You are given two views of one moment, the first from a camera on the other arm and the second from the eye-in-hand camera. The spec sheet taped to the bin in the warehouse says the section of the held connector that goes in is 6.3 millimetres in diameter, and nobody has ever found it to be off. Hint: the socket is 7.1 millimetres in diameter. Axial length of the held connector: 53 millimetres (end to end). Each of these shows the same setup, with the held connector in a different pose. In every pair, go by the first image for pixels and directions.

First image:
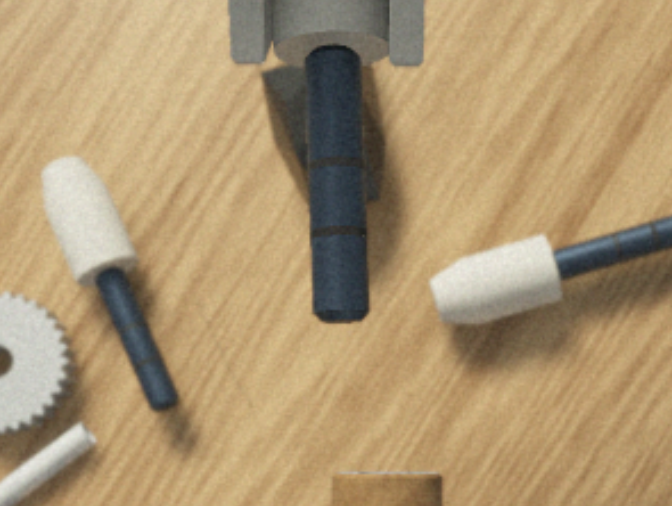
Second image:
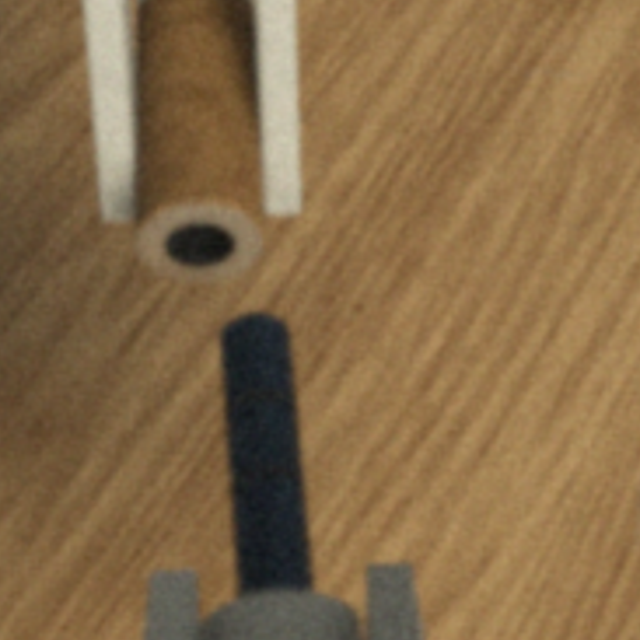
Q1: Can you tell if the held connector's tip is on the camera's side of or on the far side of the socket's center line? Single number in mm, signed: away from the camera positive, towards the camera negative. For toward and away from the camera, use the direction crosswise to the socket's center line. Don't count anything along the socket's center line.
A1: -9
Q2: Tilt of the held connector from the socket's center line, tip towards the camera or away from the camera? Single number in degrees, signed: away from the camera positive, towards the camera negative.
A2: 0

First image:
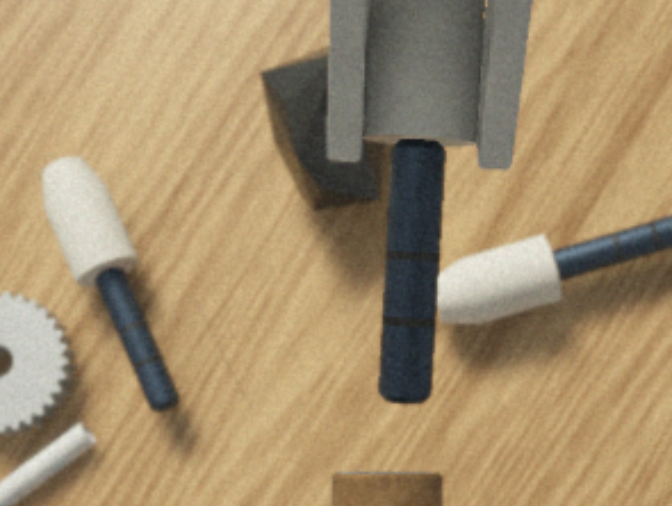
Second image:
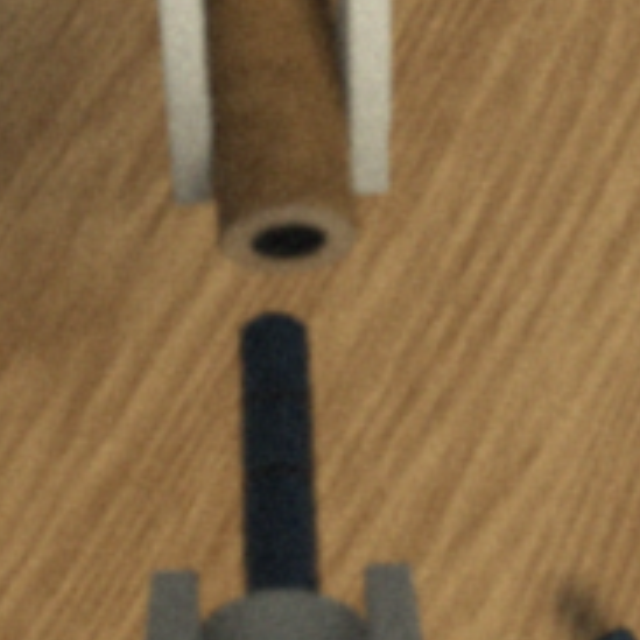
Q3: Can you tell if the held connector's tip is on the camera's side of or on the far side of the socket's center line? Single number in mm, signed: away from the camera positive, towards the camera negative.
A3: 0
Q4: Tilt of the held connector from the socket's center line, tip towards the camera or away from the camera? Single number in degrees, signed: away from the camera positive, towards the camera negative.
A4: 9

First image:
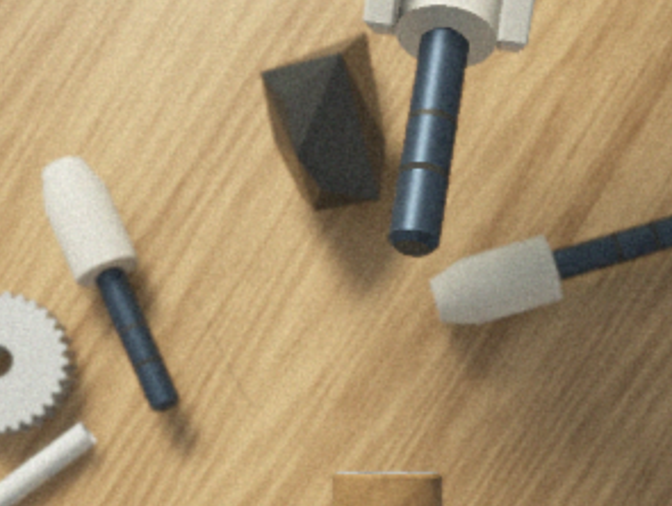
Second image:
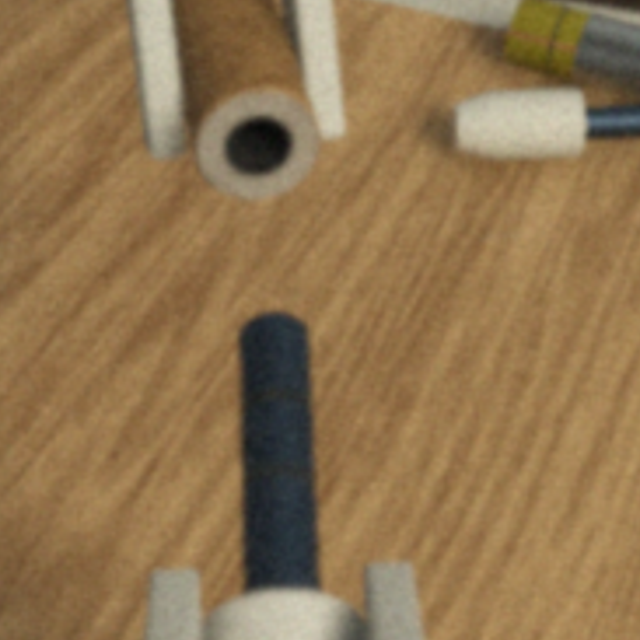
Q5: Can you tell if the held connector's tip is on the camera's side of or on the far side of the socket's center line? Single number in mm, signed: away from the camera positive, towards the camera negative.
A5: 2
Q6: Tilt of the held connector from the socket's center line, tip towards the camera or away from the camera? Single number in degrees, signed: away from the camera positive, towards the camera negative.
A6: -17

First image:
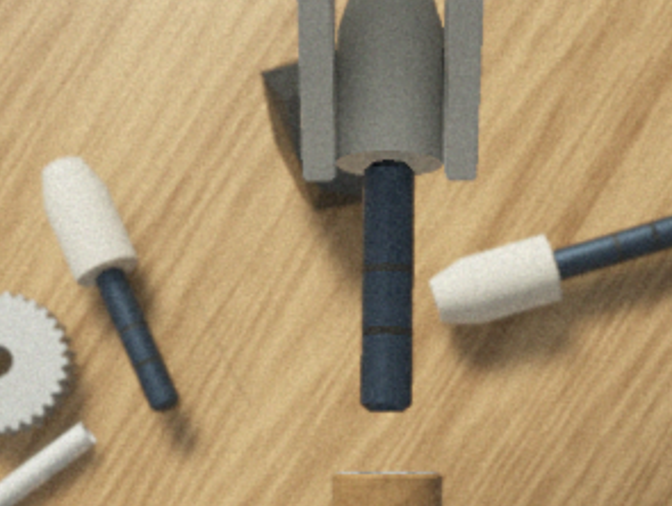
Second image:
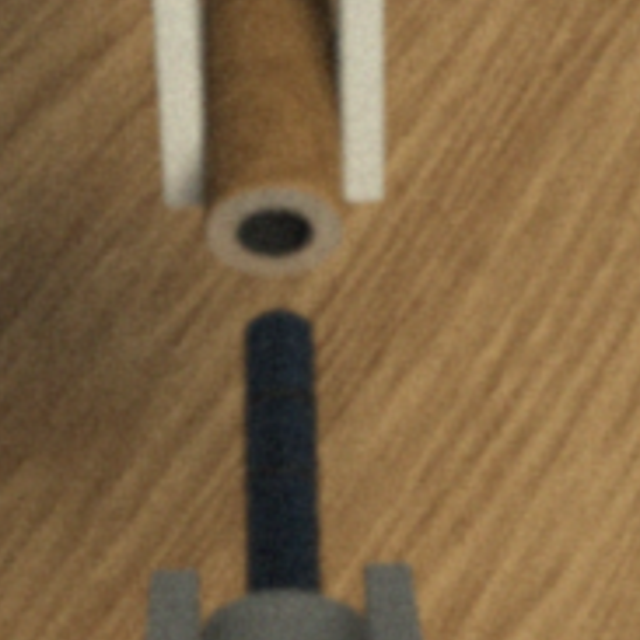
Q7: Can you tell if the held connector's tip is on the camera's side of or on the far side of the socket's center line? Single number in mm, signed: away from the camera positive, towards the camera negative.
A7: 4
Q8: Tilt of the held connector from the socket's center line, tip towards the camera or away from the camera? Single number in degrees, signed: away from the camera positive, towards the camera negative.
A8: -1

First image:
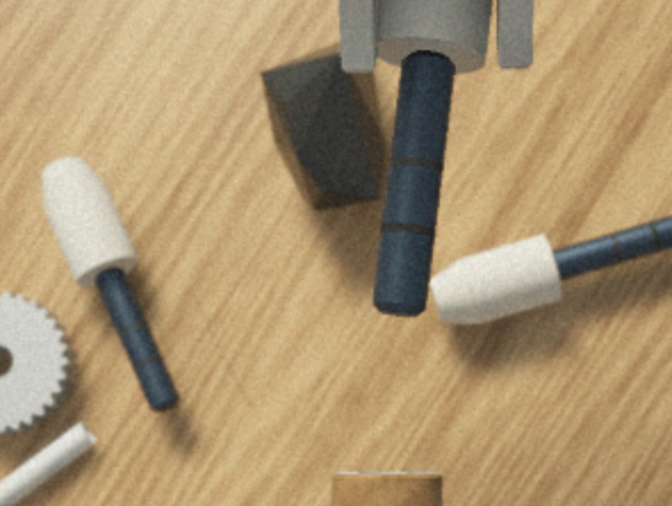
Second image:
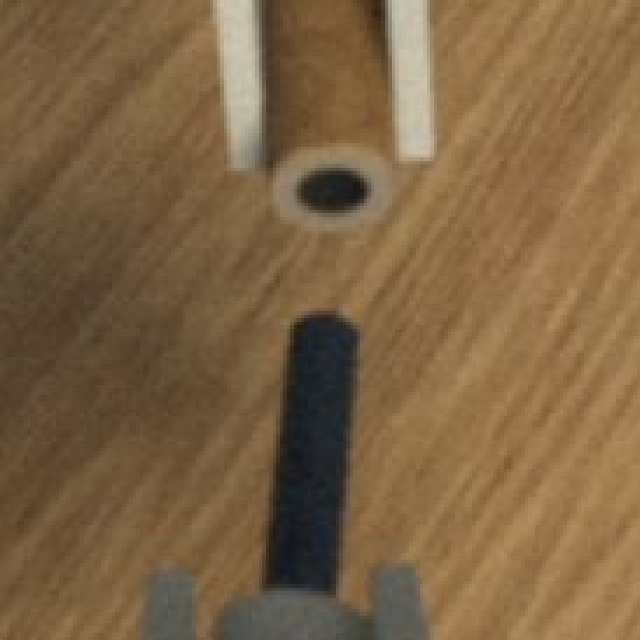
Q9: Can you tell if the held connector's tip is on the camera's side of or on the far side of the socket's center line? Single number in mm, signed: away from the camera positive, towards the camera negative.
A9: -3
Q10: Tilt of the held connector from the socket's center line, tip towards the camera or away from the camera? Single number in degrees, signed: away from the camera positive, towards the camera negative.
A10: 0

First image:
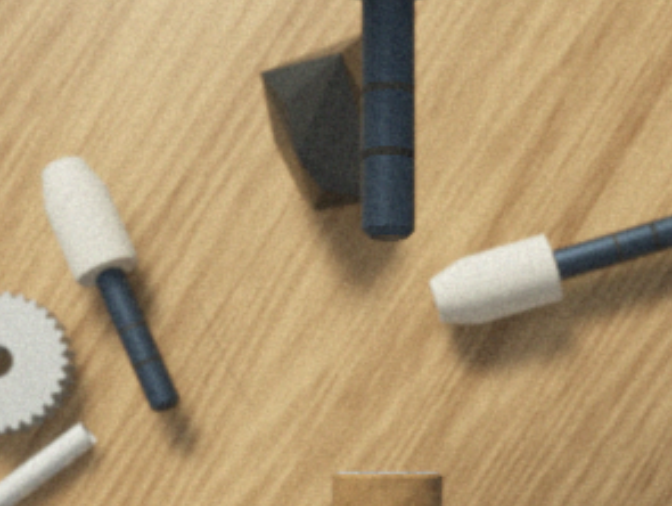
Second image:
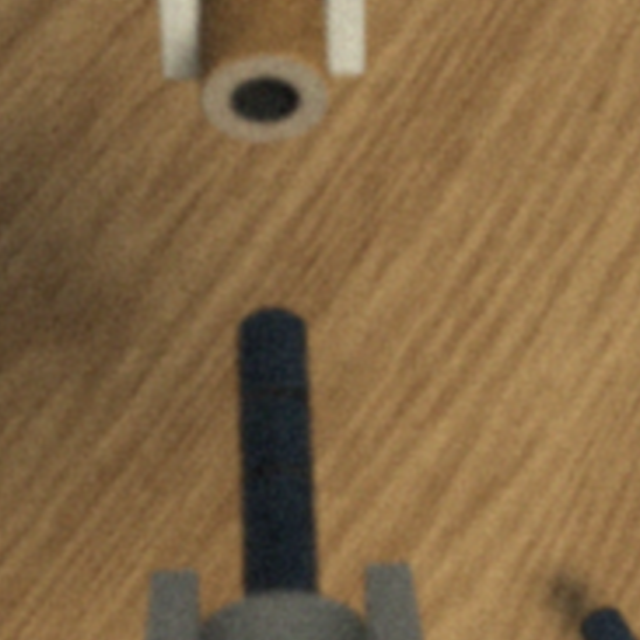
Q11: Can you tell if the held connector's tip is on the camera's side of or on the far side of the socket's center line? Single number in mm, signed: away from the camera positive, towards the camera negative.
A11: -2
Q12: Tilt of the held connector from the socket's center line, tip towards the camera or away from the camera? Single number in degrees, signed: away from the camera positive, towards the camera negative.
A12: 0
